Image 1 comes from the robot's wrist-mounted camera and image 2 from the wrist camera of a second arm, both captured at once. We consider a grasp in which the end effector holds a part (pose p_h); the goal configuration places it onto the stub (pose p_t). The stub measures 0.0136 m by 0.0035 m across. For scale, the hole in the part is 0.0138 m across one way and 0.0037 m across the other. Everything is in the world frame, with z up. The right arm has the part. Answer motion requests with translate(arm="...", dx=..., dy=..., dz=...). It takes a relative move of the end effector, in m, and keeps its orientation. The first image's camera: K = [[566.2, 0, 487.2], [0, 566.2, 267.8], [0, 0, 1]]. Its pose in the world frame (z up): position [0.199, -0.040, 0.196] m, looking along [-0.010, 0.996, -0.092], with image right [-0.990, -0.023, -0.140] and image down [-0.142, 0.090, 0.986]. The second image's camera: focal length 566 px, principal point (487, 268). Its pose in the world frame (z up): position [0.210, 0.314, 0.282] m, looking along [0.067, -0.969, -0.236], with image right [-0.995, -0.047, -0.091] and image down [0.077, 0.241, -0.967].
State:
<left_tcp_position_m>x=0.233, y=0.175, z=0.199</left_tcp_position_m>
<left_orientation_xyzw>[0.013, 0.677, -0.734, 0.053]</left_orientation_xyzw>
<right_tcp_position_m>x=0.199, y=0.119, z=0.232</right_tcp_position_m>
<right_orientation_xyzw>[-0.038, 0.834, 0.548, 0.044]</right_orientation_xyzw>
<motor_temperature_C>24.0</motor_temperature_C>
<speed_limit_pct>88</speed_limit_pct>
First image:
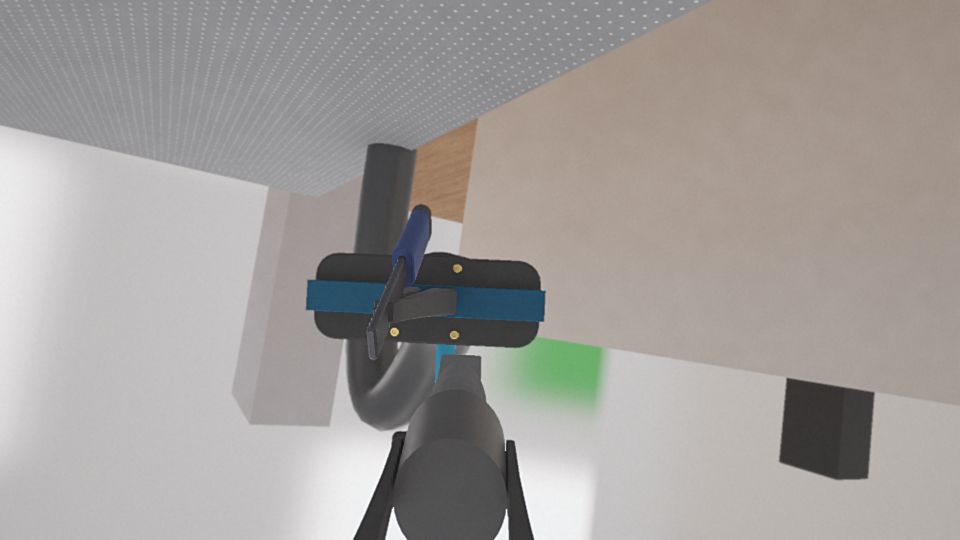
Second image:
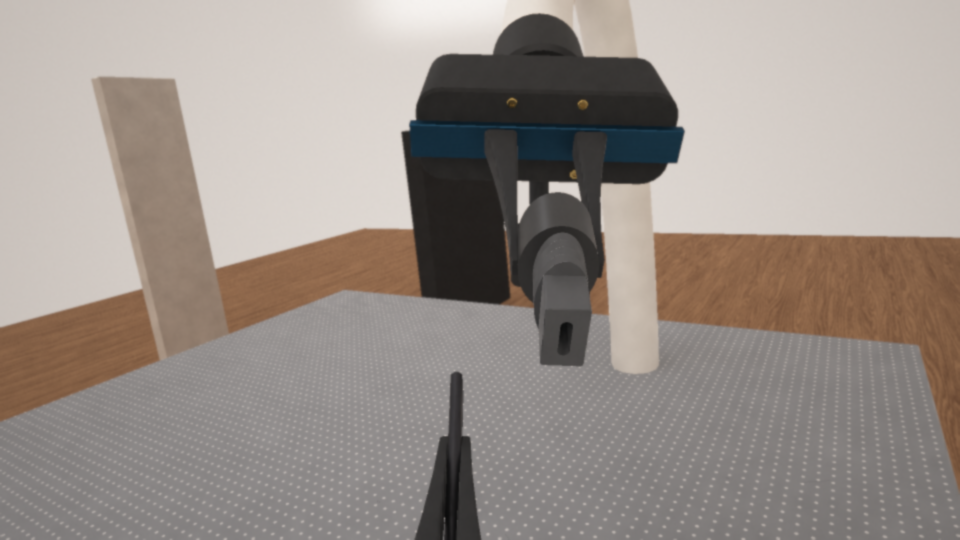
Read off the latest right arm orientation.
[-0.038, 0.834, 0.548, 0.044]
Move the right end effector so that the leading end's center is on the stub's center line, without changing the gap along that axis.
translate(arm="right", dx=0.033, dy=-0.002, dz=-0.003)
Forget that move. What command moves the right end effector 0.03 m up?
translate(arm="right", dx=0.000, dy=0.000, dz=0.030)
